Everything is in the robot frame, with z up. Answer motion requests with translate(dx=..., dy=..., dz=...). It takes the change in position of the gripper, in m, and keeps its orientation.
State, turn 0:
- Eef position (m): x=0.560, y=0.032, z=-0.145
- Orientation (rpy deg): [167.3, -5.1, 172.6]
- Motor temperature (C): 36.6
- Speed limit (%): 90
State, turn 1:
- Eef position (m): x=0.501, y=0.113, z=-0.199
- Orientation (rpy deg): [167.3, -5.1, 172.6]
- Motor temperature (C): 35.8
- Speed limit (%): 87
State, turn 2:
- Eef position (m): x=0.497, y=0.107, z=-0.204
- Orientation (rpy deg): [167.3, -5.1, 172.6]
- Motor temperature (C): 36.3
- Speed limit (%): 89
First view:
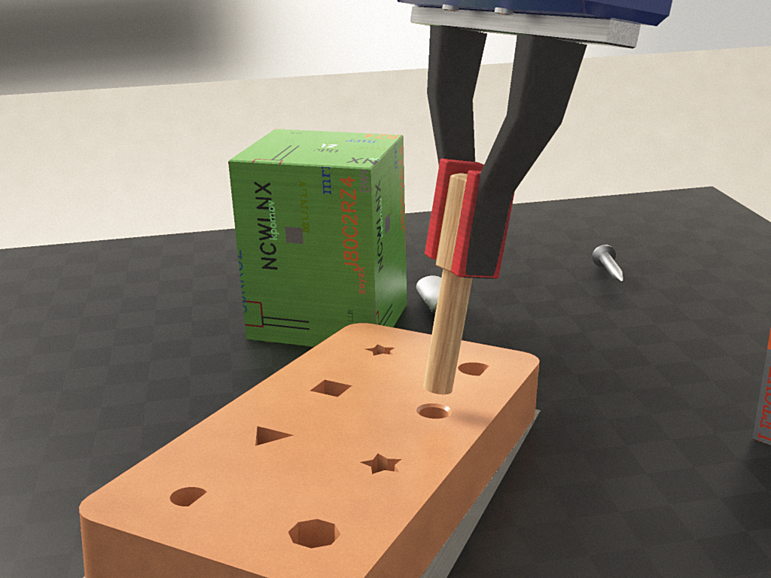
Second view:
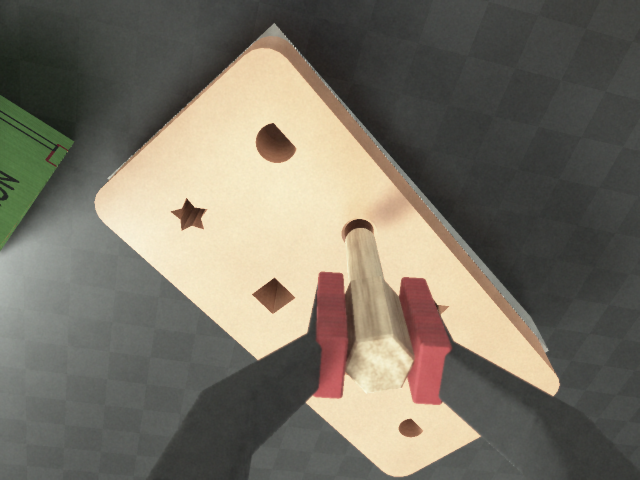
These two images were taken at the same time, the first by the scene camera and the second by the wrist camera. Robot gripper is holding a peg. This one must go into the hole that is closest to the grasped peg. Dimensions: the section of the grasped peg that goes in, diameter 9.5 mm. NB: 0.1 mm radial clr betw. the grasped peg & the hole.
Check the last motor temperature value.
36.3 C
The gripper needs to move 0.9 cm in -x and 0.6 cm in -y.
translate(dx=-0.009, dy=-0.006, dz=0.000)
